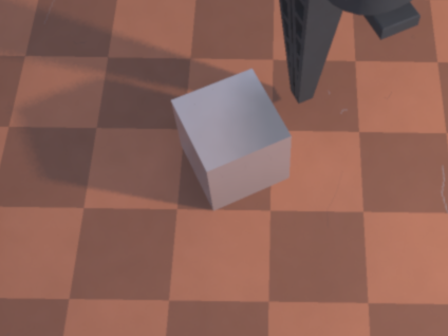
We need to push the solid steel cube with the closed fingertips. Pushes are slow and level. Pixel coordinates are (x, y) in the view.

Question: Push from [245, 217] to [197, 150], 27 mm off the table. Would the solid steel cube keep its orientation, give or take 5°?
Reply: No.
